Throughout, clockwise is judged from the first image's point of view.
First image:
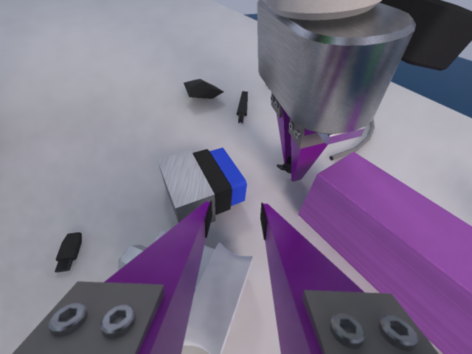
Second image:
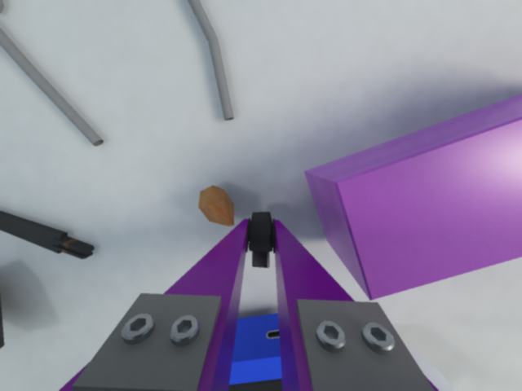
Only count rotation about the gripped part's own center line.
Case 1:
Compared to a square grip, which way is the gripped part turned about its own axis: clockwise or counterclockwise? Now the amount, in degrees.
Counterclockwise, 20°
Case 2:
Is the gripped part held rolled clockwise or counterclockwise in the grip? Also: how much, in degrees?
Counterclockwise, 20°
